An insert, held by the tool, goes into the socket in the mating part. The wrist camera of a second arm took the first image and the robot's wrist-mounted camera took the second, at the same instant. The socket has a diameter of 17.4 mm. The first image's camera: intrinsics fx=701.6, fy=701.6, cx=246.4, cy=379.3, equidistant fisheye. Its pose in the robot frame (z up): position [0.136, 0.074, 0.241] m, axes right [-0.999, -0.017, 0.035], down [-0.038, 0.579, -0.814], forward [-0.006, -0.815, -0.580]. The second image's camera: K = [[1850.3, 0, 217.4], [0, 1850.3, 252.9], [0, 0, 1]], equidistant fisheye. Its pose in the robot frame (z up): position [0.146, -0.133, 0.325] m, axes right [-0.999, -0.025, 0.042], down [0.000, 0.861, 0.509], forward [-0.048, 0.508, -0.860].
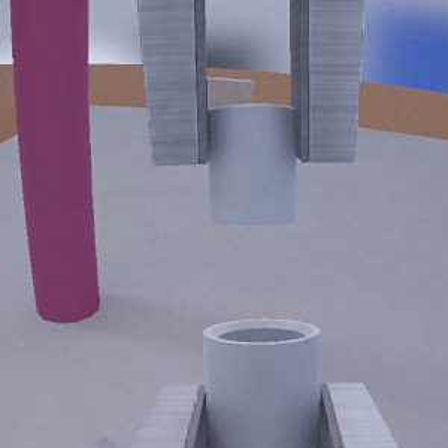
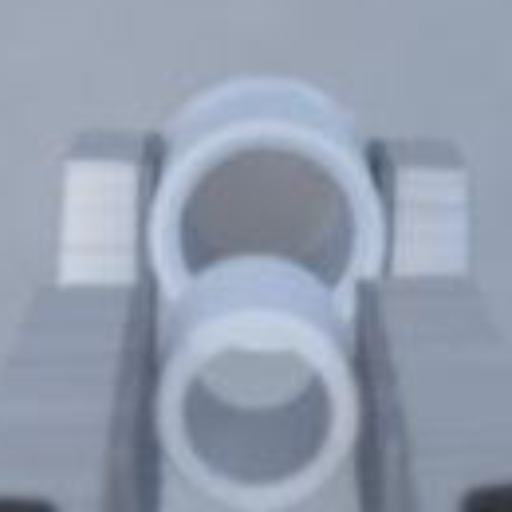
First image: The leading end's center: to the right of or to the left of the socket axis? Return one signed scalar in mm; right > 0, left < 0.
-1.2
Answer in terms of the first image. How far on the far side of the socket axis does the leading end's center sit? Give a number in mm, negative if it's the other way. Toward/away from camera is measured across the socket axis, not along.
-5.4
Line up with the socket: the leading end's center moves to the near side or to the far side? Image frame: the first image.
Far side
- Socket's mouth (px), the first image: [261, 330]
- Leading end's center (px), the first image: [253, 222]
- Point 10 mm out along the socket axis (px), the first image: [260, 280]
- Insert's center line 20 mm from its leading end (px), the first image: [251, 113]
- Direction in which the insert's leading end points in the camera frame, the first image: [0.02, 0.96, 0.28]
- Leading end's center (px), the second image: [255, 345]
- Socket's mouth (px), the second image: [267, 237]
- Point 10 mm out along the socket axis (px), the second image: [268, 257]
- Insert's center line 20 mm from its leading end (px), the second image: [257, 410]
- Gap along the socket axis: 21.5 mm
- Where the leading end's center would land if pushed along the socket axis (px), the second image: [253, 290]
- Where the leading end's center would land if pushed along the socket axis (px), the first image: [255, 336]
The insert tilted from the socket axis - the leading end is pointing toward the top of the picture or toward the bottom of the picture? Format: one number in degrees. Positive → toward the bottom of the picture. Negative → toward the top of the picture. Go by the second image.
0
